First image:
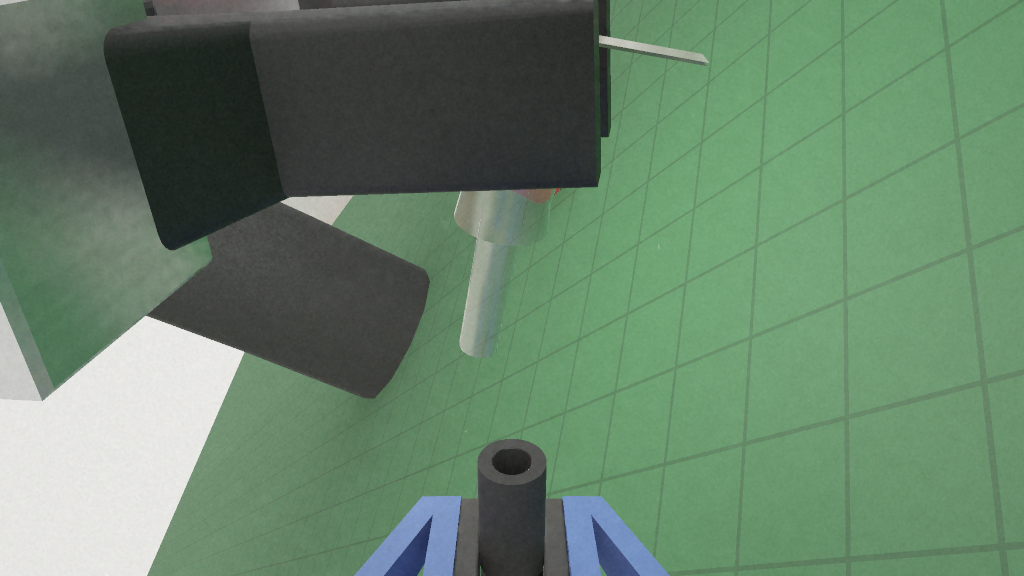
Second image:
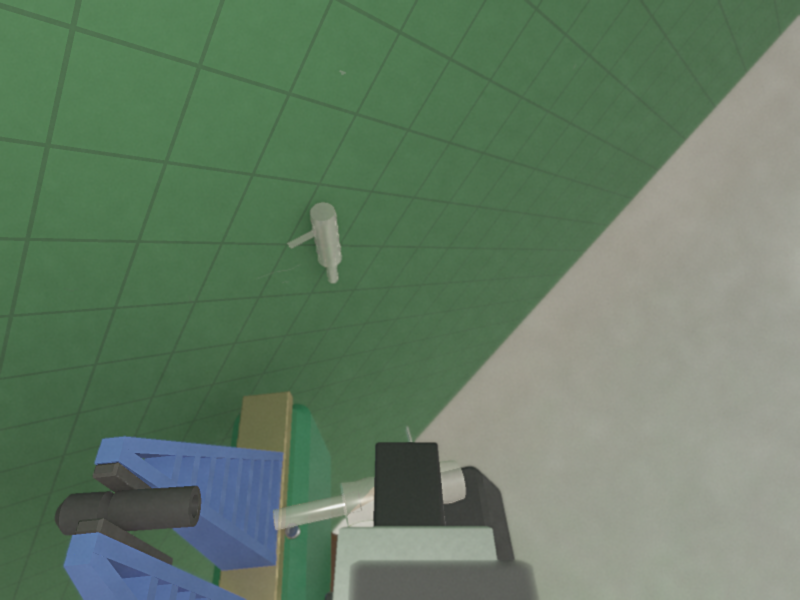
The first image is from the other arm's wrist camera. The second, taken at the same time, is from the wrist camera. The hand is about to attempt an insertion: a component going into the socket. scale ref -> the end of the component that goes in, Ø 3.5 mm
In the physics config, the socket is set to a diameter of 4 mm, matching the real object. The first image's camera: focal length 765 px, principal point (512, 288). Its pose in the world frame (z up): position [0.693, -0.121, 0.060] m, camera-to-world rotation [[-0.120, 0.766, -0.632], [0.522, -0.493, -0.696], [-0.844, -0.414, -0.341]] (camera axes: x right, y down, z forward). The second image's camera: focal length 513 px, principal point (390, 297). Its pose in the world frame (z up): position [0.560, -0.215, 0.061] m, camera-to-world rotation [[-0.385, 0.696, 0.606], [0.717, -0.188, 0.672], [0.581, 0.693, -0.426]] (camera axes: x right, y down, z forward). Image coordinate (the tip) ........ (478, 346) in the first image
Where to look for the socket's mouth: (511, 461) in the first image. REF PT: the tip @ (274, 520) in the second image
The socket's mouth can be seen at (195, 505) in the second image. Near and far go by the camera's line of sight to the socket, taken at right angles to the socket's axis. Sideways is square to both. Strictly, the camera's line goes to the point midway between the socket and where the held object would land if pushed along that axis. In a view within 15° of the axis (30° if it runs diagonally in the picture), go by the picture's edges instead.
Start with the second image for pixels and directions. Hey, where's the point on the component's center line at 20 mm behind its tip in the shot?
(380, 496)
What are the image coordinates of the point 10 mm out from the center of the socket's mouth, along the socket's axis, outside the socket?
(250, 502)
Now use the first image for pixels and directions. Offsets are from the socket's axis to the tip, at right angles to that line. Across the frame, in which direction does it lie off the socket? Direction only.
left
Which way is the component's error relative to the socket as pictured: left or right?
Left
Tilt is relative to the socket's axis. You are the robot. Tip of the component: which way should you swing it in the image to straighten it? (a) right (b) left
a
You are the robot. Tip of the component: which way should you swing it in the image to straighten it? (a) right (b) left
a
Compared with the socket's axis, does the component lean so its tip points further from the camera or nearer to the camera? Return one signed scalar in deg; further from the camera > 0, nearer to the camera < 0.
4
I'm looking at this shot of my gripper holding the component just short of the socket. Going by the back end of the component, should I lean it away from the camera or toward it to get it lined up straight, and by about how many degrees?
Away from the camera, 4°
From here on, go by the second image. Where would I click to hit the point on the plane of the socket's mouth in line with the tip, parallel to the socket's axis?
(194, 525)
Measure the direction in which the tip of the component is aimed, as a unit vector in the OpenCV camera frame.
[-0.97, 0.13, -0.22]
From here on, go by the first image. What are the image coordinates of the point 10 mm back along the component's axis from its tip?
(495, 252)
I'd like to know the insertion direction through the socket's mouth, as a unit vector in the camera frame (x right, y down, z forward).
[0.00, 0.89, 0.47]
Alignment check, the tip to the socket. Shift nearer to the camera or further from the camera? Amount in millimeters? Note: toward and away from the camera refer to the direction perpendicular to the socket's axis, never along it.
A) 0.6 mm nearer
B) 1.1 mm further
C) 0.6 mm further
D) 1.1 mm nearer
B
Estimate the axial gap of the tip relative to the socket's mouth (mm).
14.5
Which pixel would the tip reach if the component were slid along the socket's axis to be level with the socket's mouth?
(481, 469)
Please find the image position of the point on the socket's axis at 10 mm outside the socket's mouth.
(511, 379)
